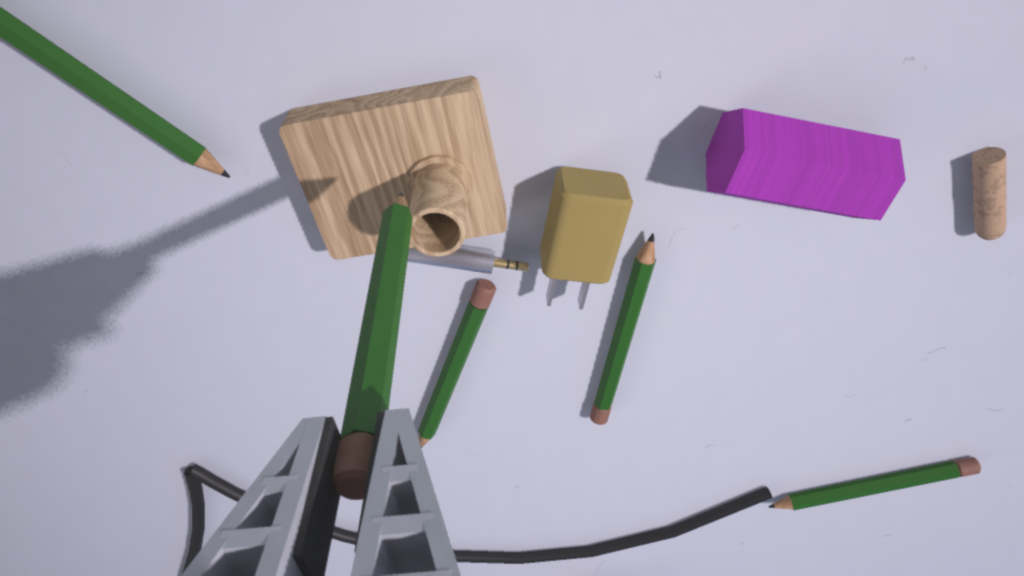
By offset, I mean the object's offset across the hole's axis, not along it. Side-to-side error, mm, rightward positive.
-12 mm
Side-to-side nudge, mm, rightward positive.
12 mm
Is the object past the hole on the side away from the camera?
No
